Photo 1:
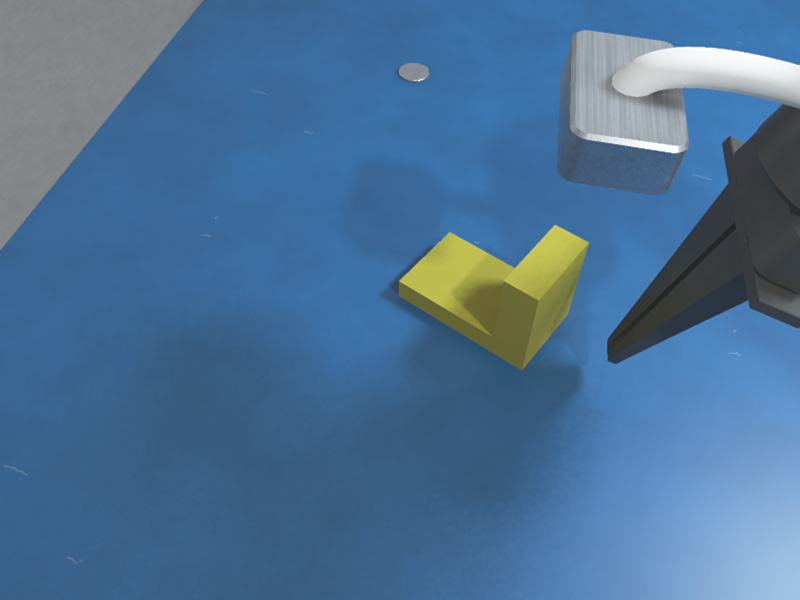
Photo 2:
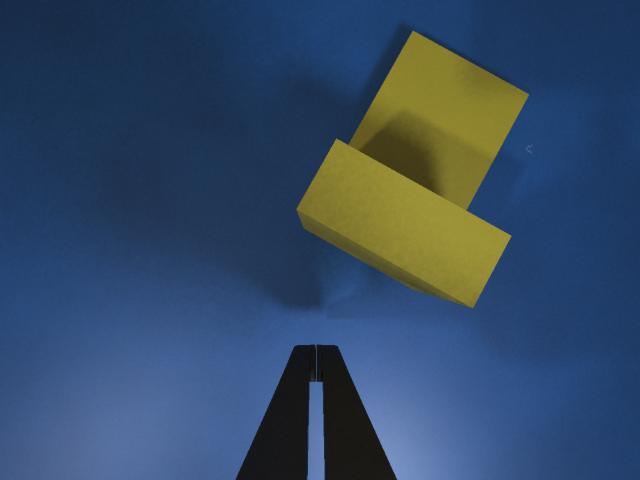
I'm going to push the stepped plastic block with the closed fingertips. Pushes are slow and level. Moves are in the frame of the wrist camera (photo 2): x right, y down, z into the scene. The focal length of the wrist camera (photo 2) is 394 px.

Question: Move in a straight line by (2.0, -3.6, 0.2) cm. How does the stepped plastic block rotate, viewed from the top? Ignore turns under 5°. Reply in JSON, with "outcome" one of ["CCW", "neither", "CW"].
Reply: {"outcome": "neither"}

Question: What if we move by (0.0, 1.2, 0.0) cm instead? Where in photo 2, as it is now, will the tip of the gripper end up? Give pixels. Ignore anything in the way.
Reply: (316, 384)
